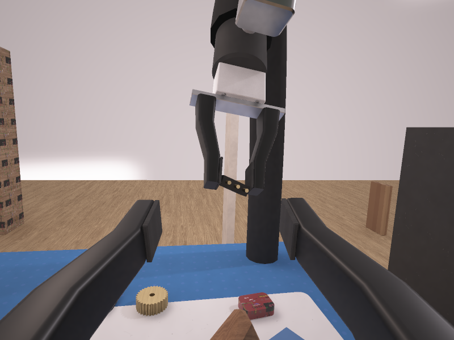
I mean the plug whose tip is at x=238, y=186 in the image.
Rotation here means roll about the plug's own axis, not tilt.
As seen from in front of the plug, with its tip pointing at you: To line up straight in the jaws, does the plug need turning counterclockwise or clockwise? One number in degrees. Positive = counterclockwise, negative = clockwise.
+15.7
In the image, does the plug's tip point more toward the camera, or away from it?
toward
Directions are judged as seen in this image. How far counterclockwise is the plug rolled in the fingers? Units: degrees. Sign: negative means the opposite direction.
-15.7
